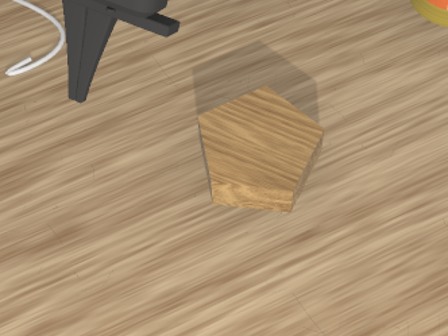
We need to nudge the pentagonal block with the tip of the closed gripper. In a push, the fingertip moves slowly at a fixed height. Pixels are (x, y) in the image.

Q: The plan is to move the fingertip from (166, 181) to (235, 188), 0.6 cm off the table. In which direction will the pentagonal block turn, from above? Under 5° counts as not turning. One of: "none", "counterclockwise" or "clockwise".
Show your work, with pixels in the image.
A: In the image, it goes mostly right.
The center of mass is at (258, 151). Projected to the push's height, it's at (258, 157).
The push's line passes below the center of mass.
Pushing right, below the center of mass, turns it counterclockwise.
Answer: counterclockwise
